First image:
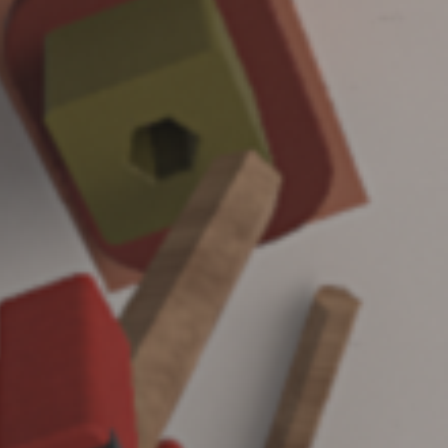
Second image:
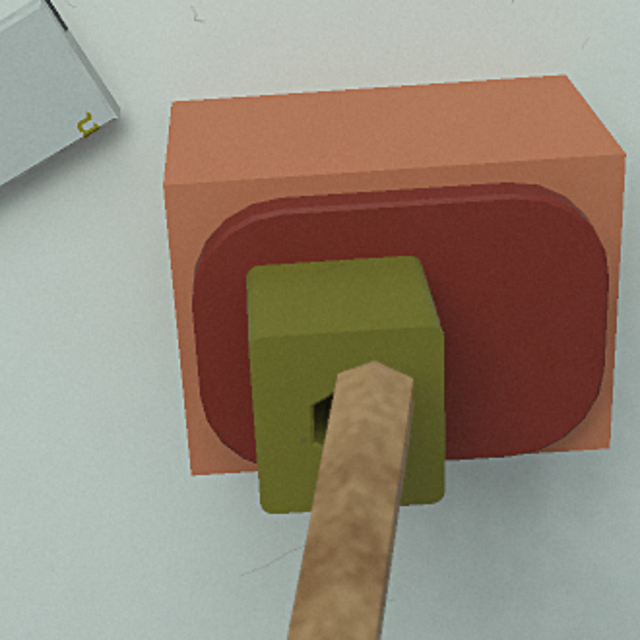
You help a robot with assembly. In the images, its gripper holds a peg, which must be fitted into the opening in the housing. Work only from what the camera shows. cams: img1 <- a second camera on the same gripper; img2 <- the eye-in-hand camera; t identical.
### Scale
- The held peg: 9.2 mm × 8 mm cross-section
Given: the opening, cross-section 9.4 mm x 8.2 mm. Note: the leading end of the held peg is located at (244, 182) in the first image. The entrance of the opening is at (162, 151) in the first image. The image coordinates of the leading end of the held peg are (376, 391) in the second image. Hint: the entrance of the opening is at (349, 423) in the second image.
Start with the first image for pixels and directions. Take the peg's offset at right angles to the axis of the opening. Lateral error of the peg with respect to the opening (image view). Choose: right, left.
Right
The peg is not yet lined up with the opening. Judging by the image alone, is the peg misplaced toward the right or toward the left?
Toward the right
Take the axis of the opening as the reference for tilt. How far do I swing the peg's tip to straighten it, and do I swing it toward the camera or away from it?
9°, toward the camera
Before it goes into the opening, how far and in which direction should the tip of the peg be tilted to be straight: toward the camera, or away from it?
9° toward the camera
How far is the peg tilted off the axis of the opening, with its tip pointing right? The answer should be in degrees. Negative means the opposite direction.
21
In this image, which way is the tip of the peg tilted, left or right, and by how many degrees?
Right, 21 degrees
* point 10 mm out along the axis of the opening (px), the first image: (169, 196)
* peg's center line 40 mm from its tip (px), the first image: (138, 375)
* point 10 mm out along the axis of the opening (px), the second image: (356, 467)
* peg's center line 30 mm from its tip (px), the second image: (337, 622)
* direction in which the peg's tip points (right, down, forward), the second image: [0.18, -0.72, 0.67]
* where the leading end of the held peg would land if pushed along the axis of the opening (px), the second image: (368, 354)
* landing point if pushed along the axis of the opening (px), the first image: (235, 142)
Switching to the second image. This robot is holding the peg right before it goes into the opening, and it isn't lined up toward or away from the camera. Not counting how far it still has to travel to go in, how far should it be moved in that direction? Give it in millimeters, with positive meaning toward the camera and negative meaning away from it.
-8.3 mm
